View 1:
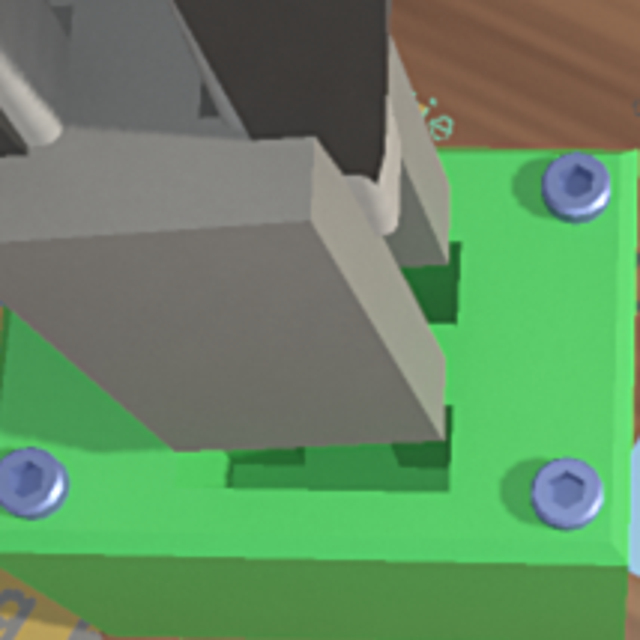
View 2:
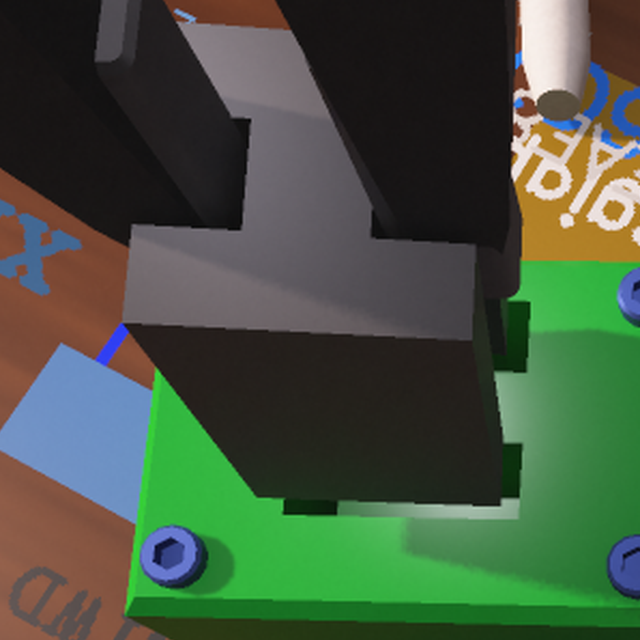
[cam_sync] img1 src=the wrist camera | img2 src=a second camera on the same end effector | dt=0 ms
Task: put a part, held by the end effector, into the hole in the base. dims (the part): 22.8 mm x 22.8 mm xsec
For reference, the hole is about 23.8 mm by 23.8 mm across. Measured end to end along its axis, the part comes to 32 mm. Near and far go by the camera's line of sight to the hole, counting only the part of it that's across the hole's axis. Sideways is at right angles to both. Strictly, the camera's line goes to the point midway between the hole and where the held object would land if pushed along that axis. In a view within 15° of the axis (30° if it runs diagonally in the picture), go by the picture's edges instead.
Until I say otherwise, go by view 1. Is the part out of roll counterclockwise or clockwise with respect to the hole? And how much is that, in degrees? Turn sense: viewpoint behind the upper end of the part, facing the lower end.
counterclockwise, 1°

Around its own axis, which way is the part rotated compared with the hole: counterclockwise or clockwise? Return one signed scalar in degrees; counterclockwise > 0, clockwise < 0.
1

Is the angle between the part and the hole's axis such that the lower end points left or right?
right

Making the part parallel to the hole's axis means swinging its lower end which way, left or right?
left

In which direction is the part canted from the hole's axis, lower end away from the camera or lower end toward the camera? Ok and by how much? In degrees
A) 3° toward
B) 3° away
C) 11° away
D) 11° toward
A

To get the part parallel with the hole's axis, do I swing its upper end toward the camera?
yes

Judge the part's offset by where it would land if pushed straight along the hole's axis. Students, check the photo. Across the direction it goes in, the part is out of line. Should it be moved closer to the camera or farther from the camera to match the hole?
Closer

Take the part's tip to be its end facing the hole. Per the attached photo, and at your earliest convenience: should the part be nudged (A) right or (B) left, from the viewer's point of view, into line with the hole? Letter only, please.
B

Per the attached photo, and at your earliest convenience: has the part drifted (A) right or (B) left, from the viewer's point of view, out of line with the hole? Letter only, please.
A
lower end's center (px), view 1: (313, 319)
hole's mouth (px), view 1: (320, 362)
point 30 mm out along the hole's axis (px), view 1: (221, 158)
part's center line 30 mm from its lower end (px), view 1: (151, 84)
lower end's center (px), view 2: (386, 390)
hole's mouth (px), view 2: (408, 406)
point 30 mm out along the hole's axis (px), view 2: (307, 229)
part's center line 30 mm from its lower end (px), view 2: (317, 197)
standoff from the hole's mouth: 5.8 mm
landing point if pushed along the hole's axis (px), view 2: (402, 416)
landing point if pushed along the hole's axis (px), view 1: (328, 350)

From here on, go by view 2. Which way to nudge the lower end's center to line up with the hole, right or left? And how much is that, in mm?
right, 1.1 mm

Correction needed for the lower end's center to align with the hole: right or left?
right
